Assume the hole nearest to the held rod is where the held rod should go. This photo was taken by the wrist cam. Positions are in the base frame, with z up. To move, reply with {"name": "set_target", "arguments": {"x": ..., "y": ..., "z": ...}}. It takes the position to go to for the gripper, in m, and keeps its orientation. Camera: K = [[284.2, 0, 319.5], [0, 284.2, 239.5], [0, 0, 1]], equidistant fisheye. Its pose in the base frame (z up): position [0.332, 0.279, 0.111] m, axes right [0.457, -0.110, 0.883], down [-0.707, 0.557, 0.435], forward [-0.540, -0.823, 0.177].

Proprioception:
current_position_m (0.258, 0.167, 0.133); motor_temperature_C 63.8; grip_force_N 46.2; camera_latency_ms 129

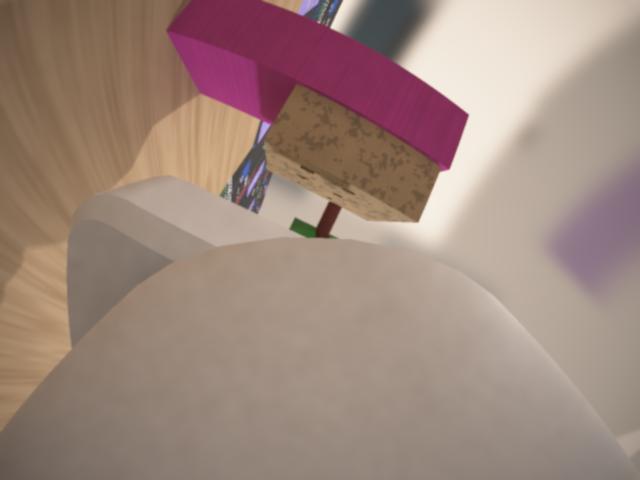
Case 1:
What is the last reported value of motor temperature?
63.8 C

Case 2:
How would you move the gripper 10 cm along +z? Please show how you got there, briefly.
Now at (0.258, 0.167, 0.133)
Move by (0.000, 0.000, 0.100)
x: 0.258 + 0.000 = 0.258
y: 0.167 + 0.000 = 0.167
z: 0.133 + 0.100 = 0.233
Answer: {"name": "set_target", "arguments": {"x": 0.258, "y": 0.167, "z": 0.233}}
